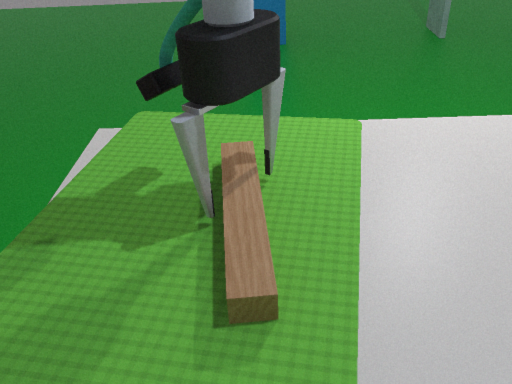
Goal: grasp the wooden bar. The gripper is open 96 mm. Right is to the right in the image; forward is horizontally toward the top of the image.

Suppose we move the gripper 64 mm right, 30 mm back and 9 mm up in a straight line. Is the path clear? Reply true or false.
false
